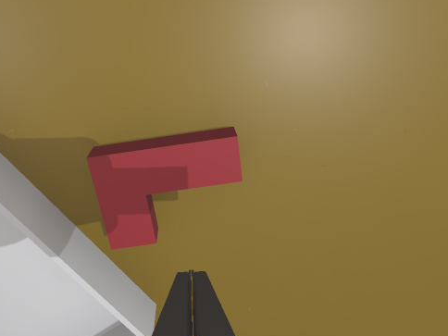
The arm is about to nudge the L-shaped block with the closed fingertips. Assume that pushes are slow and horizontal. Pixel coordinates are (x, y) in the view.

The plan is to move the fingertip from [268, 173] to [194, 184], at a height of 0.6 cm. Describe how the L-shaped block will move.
It slides along with almost no turn.
